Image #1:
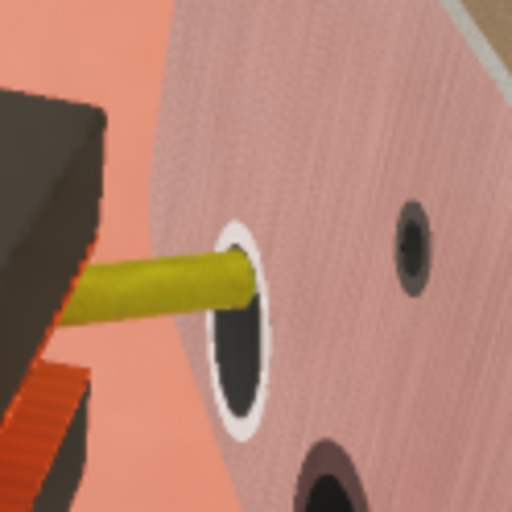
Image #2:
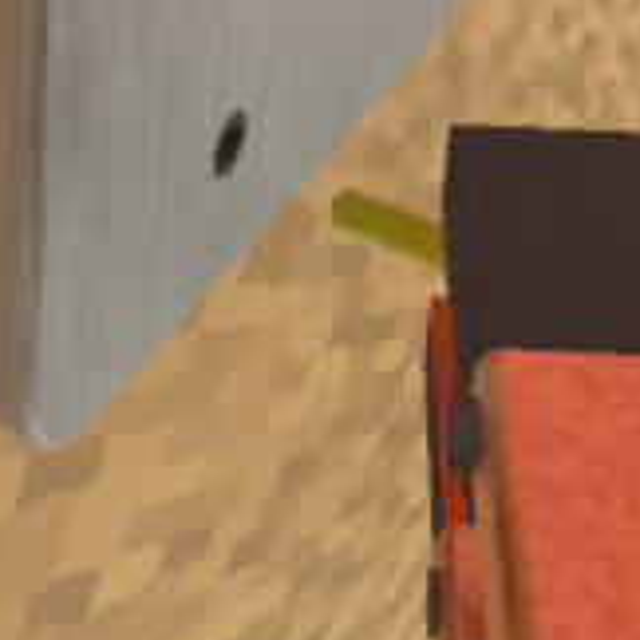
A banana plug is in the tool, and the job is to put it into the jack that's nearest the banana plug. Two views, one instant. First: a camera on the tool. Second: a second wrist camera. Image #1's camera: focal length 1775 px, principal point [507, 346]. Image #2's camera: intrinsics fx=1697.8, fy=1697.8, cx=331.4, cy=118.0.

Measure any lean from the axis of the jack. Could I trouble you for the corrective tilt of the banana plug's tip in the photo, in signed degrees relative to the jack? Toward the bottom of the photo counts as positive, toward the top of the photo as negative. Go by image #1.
+5°

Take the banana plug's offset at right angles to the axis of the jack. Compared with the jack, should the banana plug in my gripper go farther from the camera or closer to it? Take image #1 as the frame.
It should go farther from the camera.

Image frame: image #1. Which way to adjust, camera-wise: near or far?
Far.

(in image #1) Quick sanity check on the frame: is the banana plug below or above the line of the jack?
Below

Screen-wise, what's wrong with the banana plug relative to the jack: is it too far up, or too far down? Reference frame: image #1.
It's too far down on the screen.

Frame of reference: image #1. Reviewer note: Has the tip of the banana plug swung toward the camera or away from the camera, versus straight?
The tip has swung 3° away from the camera.

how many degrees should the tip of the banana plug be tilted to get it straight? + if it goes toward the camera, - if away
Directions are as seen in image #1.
+3°

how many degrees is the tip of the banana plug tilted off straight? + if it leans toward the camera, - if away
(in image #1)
-3°
